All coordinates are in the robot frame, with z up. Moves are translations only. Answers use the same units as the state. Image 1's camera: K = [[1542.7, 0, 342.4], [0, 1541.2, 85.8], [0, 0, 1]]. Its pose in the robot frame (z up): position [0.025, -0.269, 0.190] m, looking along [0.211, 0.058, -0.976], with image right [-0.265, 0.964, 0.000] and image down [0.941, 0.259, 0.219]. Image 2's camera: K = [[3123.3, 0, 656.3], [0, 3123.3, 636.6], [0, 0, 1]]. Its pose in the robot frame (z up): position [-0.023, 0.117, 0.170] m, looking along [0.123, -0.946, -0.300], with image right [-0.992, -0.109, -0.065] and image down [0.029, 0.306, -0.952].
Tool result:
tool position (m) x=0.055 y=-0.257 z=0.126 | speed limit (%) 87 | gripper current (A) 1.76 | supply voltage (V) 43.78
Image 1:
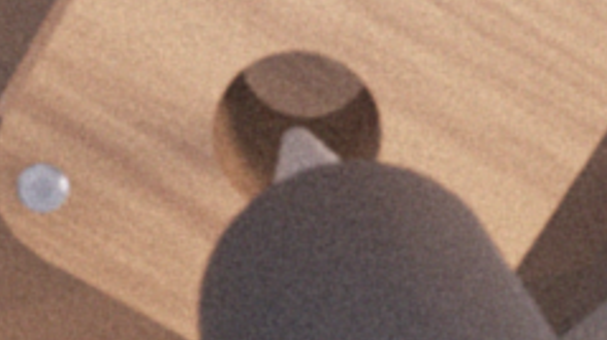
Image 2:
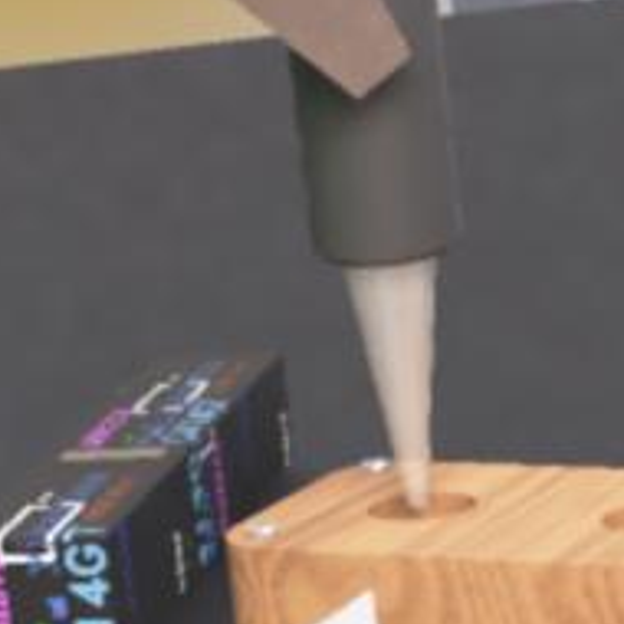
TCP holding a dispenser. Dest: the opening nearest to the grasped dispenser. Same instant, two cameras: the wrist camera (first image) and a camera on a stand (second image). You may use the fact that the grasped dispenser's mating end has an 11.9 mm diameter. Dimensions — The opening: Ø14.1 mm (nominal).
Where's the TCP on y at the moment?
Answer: -0.257 m
